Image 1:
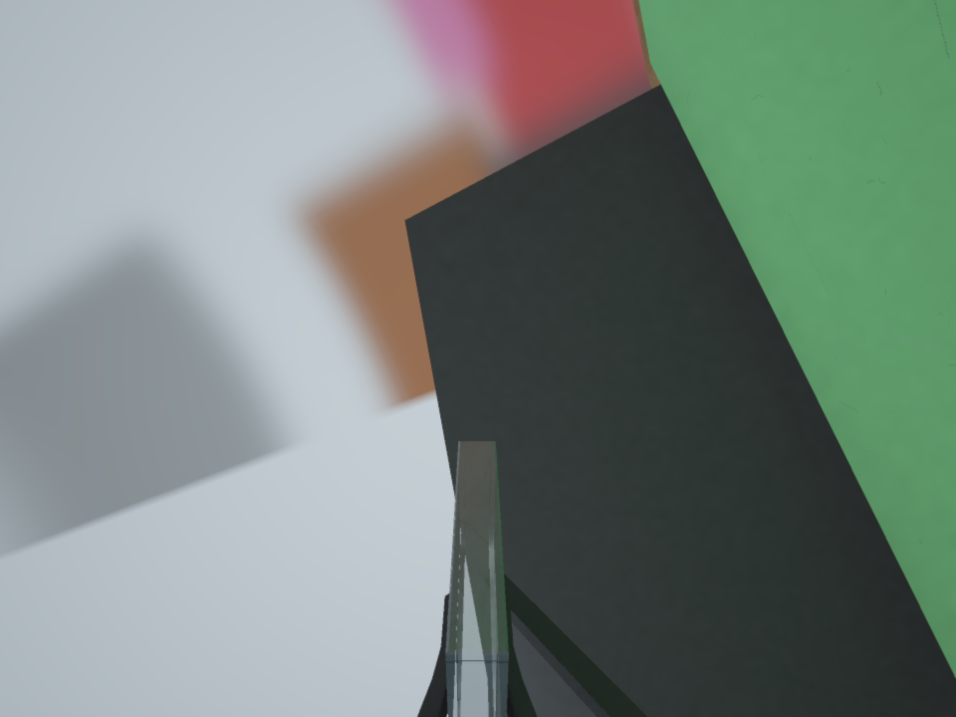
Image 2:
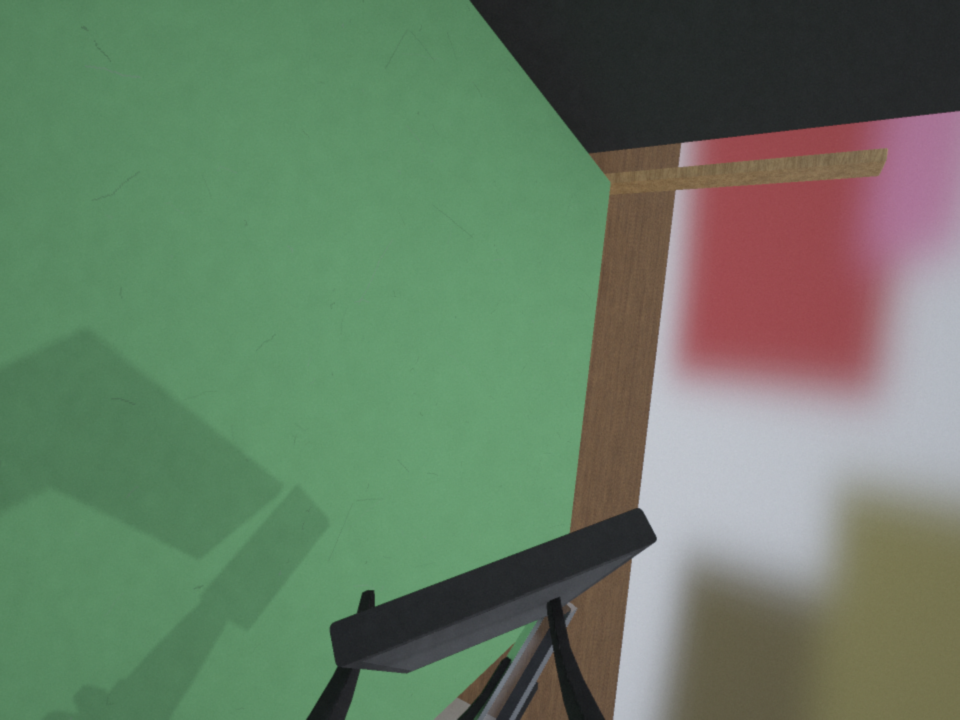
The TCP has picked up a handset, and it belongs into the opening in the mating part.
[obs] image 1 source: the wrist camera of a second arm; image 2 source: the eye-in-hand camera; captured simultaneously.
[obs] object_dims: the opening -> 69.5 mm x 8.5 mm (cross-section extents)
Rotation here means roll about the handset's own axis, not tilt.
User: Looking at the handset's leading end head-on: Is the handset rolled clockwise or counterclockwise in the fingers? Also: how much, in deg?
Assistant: Clockwise, 20.5°

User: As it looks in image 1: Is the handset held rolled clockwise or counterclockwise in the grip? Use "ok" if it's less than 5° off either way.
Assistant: Clockwise

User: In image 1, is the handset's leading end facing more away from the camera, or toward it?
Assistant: Toward

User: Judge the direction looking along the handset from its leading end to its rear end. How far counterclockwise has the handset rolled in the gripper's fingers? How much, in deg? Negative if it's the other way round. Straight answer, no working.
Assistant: -20.5
